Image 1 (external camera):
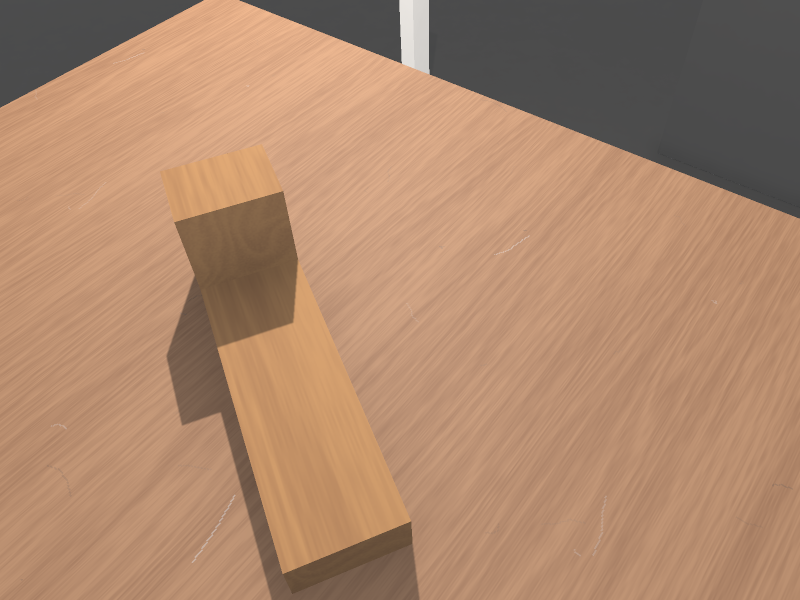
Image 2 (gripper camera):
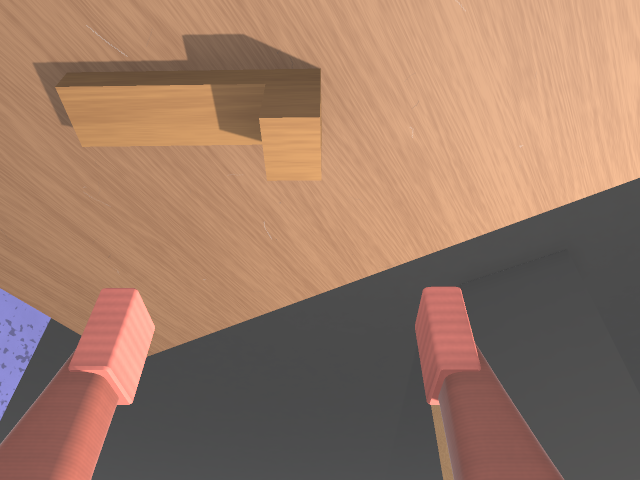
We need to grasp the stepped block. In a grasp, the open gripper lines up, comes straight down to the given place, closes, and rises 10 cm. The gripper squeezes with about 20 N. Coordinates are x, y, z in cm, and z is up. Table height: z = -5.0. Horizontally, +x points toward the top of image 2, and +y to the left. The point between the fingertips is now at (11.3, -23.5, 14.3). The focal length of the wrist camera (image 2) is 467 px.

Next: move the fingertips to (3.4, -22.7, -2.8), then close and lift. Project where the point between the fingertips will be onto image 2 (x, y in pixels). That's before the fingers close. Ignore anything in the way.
(295, 152)

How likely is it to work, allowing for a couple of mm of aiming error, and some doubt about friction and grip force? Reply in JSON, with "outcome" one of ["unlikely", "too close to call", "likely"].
{"outcome": "likely"}
